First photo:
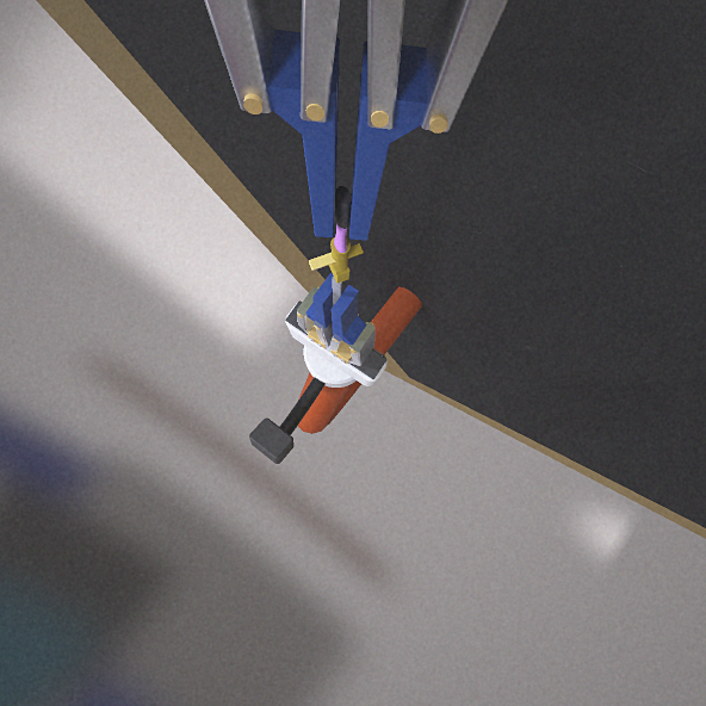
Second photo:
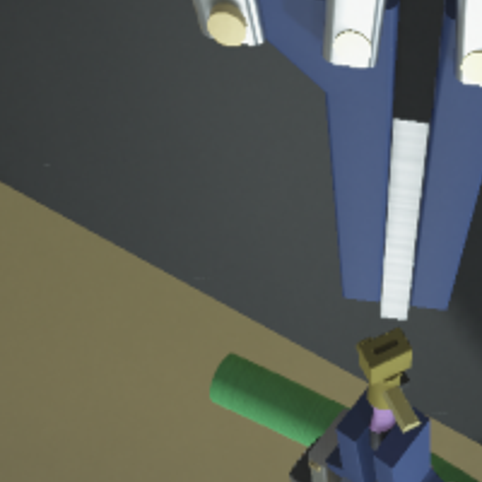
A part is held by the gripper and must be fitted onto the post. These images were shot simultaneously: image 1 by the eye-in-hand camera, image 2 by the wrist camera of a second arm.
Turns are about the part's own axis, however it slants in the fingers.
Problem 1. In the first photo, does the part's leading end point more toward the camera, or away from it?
Away
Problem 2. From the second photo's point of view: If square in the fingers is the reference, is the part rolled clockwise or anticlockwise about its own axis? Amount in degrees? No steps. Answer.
Clockwise, 26°
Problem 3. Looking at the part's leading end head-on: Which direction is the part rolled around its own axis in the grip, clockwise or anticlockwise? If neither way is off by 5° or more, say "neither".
Clockwise
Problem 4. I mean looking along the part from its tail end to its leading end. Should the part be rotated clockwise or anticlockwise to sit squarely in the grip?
Clockwise
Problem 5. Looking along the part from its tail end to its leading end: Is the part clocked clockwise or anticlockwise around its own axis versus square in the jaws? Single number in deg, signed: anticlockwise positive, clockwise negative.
26
